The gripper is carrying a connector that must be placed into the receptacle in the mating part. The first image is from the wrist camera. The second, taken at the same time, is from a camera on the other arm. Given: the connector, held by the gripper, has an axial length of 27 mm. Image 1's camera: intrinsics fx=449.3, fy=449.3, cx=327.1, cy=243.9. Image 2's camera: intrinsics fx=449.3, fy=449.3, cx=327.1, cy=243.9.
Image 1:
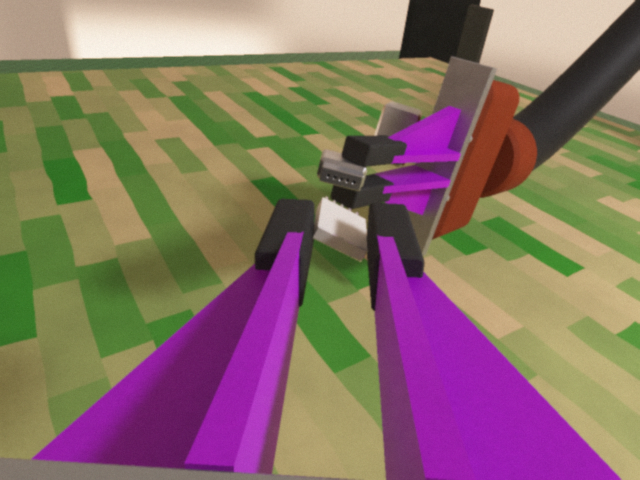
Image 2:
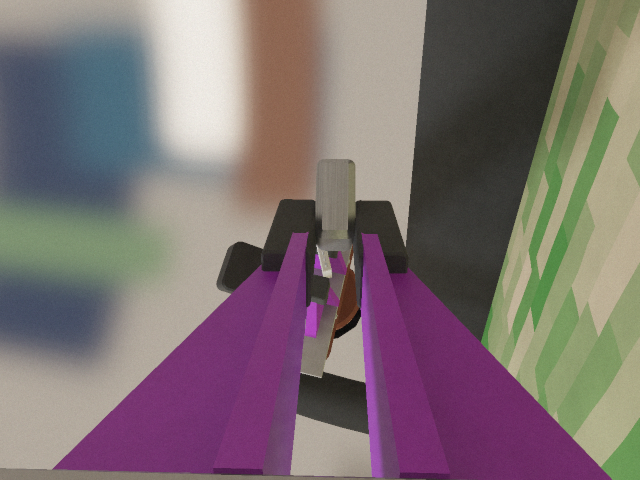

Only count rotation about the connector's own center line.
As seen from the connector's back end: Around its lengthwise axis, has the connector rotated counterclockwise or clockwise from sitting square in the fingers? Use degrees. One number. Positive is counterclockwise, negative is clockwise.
-26
